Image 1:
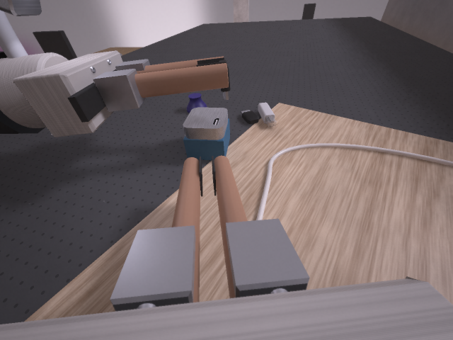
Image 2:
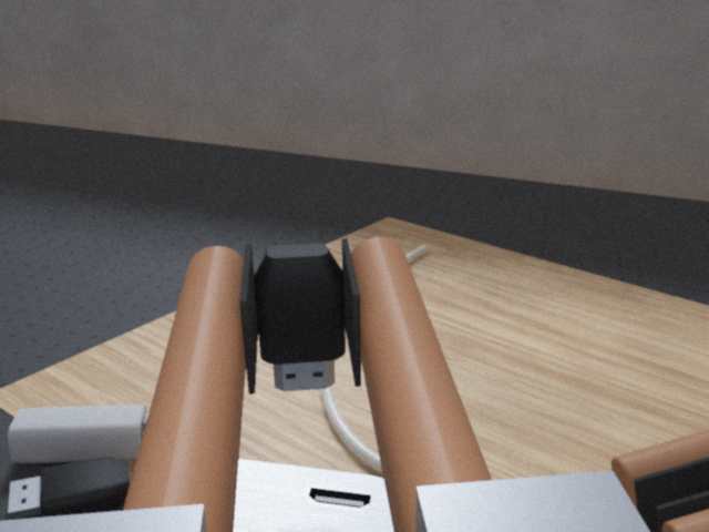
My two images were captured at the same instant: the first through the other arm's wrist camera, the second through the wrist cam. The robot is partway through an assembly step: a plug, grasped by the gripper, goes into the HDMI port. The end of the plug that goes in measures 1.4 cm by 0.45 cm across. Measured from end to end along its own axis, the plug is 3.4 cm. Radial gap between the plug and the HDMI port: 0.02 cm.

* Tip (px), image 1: (225, 97)
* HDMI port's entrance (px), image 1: (216, 121)
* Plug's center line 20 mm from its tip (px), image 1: (224, 77)
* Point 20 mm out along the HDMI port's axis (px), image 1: (214, 104)
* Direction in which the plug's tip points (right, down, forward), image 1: [0.10, 0.78, 0.61]
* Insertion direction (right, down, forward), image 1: [0.06, 0.75, 0.66]
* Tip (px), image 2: (305, 385)
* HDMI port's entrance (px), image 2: (339, 498)
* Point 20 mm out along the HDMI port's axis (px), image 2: (342, 426)
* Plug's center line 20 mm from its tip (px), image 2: (300, 309)
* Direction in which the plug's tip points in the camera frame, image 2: [0.02, 0.90, 0.43]
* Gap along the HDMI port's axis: 22 mm
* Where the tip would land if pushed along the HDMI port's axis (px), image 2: (303, 463)
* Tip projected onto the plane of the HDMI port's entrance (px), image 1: (226, 117)
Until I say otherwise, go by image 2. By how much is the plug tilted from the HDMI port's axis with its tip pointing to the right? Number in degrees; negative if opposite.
4
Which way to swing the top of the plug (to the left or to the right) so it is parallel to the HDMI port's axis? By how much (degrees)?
4° right
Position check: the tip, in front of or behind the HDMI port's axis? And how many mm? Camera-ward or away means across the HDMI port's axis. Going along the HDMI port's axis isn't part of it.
12 mm behind
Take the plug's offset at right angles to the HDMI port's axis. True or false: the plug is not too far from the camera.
False
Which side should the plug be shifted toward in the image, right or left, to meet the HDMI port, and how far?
Right, 9 mm
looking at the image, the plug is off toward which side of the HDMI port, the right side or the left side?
the left side
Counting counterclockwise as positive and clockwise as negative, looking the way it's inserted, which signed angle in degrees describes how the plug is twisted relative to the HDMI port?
13°
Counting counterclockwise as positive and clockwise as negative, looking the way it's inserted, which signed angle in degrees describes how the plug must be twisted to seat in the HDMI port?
-13°
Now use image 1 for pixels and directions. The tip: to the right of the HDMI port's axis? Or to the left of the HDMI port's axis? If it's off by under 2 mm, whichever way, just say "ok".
Right
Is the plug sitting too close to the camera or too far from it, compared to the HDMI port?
Too far
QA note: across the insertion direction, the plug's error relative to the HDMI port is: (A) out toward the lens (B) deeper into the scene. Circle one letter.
B
